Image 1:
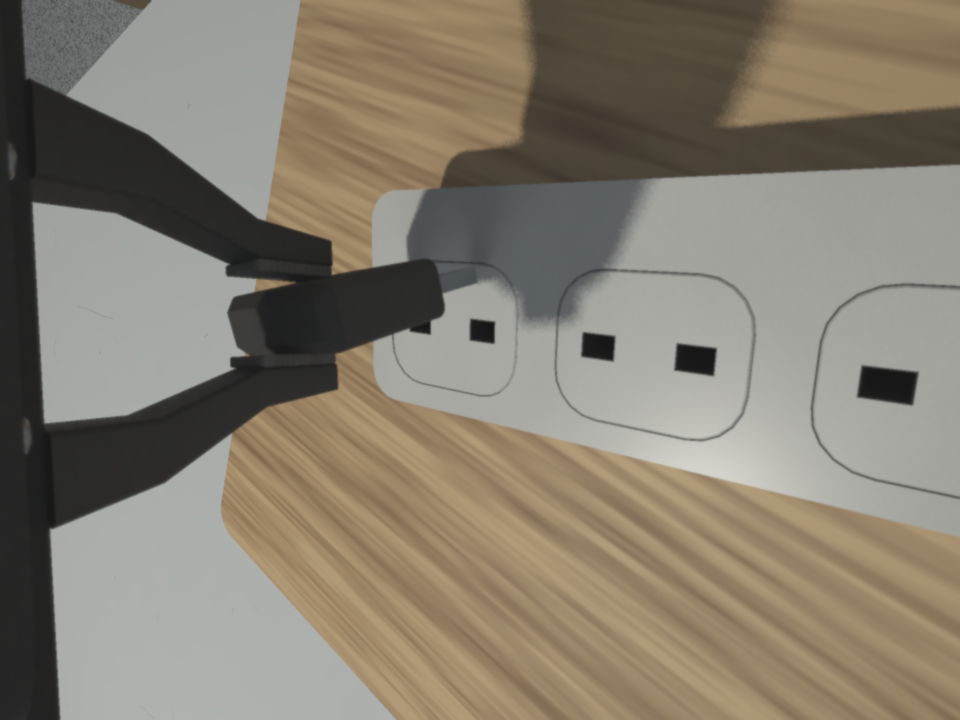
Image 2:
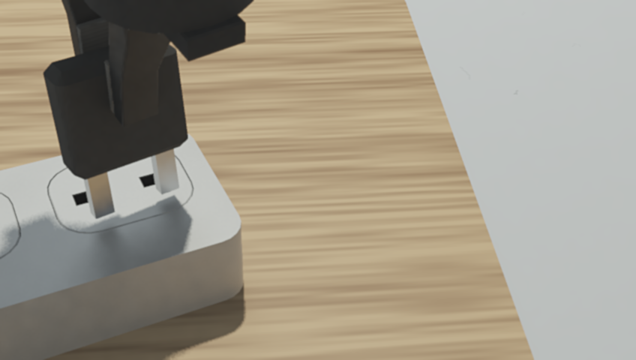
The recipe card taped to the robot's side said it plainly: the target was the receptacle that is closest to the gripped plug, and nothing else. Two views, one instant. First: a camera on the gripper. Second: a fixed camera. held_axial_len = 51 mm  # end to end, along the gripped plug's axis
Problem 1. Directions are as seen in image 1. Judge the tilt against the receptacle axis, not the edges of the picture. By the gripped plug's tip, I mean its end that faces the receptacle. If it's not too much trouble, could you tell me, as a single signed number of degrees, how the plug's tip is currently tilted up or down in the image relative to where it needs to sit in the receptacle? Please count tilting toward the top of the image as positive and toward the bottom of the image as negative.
+8°
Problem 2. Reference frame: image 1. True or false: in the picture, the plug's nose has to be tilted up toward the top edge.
False
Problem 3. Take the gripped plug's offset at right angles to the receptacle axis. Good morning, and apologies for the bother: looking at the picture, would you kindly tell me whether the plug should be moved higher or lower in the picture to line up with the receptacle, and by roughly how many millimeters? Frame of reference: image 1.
Lower, by 12.8 mm
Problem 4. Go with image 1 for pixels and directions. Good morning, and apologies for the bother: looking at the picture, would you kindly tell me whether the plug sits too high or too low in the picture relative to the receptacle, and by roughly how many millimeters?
Too high, by 12.8 mm
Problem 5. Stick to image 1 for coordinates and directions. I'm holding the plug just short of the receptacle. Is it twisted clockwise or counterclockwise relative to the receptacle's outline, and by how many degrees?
Counterclockwise, 9 degrees.
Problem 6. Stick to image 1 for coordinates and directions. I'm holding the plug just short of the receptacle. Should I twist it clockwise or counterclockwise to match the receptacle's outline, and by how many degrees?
Clockwise, 9 degrees.
